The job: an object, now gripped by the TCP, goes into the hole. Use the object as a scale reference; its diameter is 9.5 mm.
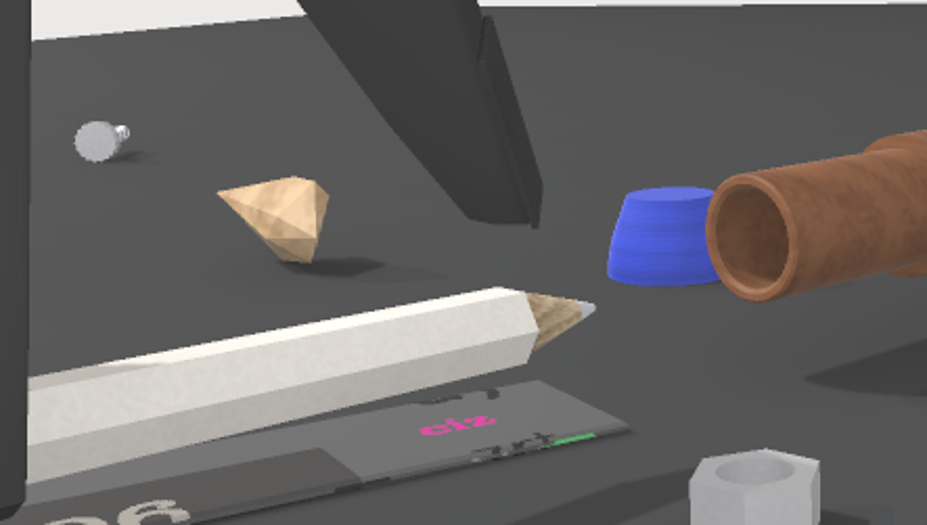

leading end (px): x=593, y=307
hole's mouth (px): x=748, y=239
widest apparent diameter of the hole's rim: 103 px
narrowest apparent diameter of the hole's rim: 71 px
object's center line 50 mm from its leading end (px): x=198, y=393
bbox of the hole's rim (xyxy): [712, 187, 785, 290]
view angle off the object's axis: 50°
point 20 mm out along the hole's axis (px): x=639, y=262
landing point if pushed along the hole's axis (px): x=796, y=260
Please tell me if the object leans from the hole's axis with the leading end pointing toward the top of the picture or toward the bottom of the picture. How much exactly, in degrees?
down, 1°
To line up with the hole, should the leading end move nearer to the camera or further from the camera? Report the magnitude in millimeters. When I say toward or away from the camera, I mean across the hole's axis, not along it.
further, 8.3 mm
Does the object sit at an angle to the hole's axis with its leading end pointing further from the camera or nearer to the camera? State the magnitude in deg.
further, 2°
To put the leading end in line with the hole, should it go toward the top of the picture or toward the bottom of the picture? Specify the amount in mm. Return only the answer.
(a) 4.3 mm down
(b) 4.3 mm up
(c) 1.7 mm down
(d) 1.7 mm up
b
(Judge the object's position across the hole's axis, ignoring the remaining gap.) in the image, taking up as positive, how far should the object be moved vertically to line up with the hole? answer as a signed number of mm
+4.3 mm
